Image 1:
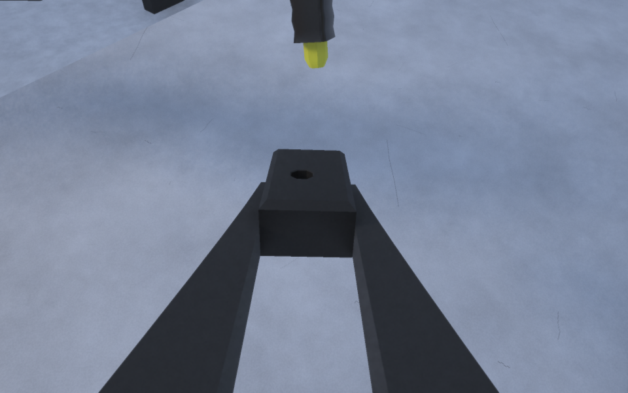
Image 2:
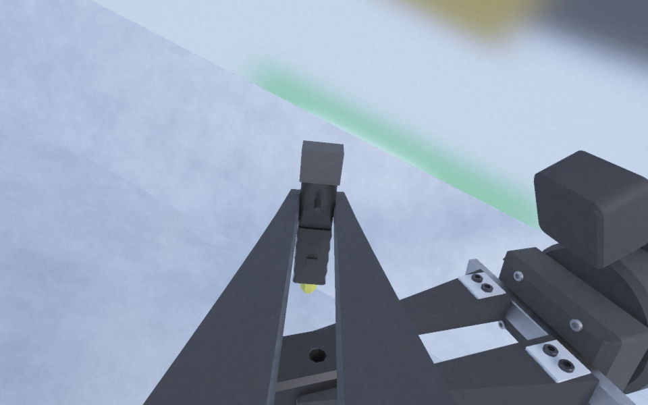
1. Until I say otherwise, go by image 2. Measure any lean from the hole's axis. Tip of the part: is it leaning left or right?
Left.
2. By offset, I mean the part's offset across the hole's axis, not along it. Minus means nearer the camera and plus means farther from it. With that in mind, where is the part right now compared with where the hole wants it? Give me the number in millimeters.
+2.1 mm
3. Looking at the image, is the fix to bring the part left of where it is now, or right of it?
The fix is to bring it right.
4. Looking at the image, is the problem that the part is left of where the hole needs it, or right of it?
It's left of it.
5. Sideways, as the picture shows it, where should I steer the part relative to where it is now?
Further right
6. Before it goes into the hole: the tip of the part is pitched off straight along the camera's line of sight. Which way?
Away from the lens
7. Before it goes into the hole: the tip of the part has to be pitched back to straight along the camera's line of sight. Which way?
Toward the lens
